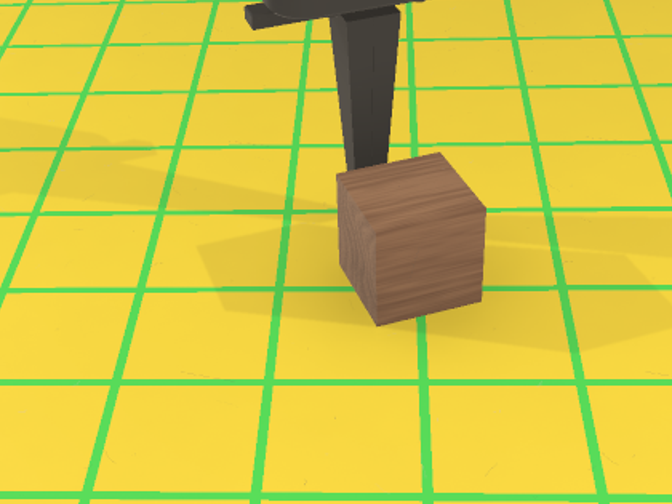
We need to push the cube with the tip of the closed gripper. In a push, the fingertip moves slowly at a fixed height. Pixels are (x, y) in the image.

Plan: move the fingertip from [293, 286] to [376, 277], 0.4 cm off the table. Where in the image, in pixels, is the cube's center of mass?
[409, 237]

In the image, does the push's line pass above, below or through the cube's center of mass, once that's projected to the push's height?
Through it

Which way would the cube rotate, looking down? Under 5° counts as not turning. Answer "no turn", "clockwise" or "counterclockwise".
no turn
